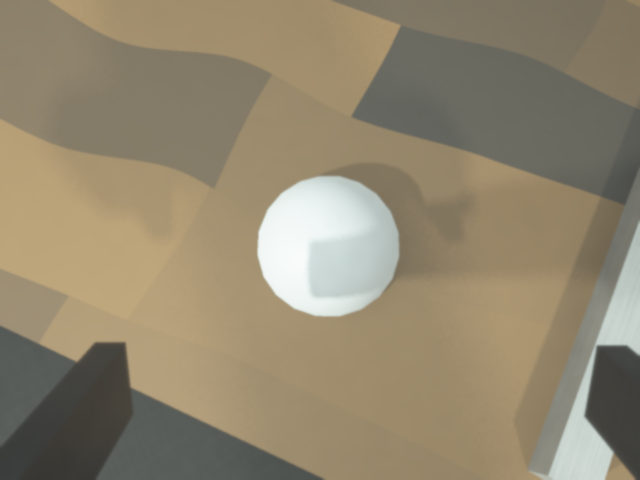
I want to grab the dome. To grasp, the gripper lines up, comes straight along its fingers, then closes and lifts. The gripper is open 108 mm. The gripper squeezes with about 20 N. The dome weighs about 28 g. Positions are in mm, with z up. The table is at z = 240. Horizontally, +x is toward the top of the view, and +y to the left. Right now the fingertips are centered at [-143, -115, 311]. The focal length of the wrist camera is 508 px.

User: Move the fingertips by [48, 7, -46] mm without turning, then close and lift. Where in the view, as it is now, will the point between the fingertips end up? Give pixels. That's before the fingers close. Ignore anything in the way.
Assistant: [325, 245]

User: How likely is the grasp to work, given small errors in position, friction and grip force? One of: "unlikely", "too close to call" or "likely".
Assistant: unlikely
